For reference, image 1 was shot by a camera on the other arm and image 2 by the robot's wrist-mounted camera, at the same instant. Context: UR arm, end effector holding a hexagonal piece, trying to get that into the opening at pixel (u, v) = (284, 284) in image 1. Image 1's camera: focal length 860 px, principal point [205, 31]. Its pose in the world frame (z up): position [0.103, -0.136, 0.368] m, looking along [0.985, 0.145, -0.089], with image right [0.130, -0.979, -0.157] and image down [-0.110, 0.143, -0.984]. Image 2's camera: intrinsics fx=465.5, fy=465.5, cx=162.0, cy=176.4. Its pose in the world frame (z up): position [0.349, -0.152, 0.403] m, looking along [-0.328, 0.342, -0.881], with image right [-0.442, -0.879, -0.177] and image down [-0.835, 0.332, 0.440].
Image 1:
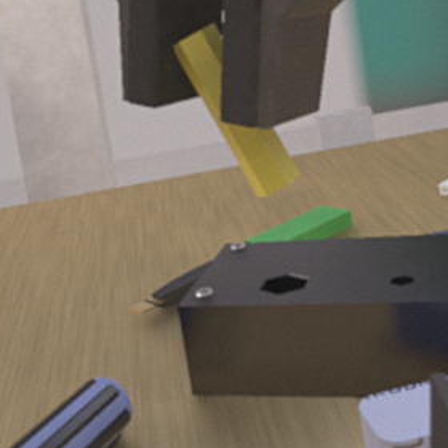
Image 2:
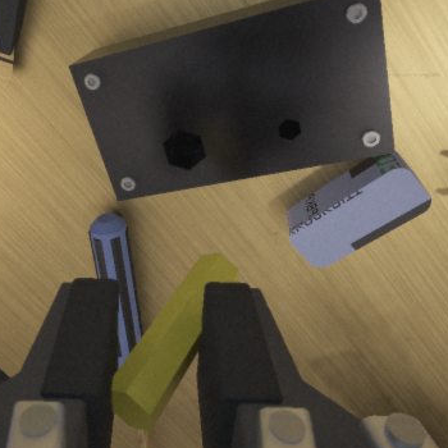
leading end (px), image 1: [278, 185]
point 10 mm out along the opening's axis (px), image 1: [278, 245]
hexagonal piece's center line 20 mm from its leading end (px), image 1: [233, 107]
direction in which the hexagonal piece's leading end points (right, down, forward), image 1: [0.50, 0.87, -0.01]
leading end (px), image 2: [219, 270]
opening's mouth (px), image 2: [184, 150]
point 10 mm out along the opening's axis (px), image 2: [178, 165]
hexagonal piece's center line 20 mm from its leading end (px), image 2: [178, 332]
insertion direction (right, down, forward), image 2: [0.18, -0.44, 0.88]
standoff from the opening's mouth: 30.9 mm
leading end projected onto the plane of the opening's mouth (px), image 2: [226, 204]
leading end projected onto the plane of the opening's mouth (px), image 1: [299, 317]
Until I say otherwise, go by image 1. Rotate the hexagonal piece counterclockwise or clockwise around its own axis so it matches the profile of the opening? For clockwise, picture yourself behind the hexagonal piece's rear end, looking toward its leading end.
counterclockwise
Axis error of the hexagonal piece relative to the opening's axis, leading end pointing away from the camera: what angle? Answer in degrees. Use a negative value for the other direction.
-4.7
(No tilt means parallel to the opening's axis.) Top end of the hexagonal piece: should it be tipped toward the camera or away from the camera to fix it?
toward
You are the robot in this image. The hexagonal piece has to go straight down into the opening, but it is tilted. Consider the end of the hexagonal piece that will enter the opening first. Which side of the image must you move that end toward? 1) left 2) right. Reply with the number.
1
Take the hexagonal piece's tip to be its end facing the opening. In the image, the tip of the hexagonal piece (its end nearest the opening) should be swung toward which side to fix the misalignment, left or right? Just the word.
left
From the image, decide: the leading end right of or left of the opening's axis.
right
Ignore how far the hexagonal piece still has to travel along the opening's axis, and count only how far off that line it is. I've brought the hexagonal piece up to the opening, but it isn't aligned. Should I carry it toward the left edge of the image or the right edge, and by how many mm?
The left edge, 2.3 mm
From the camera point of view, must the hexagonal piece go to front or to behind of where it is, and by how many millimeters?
To behind, 20.5 mm
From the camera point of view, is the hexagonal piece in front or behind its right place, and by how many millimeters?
In front, 20.5 mm
